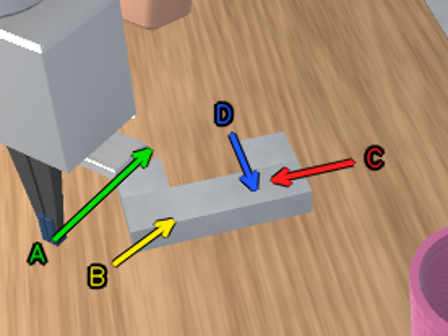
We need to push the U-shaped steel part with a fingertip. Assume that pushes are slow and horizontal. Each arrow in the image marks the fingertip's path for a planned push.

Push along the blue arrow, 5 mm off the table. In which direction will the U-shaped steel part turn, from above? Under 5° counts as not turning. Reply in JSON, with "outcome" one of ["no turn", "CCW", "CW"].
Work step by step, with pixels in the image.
The push goes from [232, 135] to [254, 187].
In the image, it goes mostly down.
The center of mass is at [214, 194].
The push's line passes right of the center of mass.
Pushing down, right of the center of mass, turns it clockwise.
Answer: {"outcome": "CW"}
